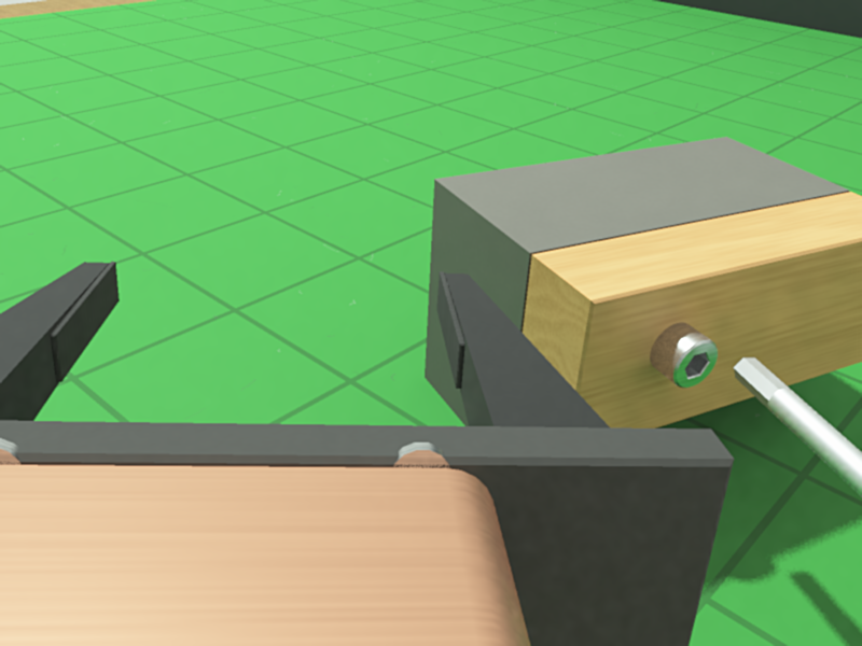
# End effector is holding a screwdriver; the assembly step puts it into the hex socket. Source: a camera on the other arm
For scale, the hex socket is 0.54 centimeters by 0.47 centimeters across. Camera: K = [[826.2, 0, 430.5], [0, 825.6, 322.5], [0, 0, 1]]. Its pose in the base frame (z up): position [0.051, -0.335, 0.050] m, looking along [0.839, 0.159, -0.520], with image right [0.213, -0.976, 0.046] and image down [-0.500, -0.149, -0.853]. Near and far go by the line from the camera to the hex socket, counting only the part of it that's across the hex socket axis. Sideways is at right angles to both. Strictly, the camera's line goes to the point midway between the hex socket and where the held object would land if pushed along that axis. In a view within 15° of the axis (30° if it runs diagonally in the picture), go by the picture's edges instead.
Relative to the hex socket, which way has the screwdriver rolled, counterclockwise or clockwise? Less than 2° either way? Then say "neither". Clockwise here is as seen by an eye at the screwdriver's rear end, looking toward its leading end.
Clockwise
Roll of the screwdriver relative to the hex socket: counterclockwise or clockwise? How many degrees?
8° clockwise
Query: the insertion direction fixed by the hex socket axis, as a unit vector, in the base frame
[0.78, 0.63, 0.00]
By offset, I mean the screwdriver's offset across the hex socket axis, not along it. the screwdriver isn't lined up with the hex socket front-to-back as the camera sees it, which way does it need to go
forward, toward the camera
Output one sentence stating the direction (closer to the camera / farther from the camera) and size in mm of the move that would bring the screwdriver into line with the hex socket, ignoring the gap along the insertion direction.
Move it 5.4 mm closer to the camera.
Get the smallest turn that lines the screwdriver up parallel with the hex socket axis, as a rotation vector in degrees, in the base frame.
[0, 0, 9]
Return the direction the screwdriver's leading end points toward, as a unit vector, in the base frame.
[0.87, 0.49, 0.00]
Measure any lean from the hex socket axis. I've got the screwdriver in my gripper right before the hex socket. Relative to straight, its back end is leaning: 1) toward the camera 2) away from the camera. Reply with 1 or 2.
1
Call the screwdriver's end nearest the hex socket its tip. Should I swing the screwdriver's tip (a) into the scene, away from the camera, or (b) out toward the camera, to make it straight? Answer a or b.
b
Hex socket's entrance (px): (697, 365)
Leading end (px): (743, 366)
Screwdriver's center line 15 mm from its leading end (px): (800, 418)
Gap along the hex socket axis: 3.9 mm
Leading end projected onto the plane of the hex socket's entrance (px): (727, 355)
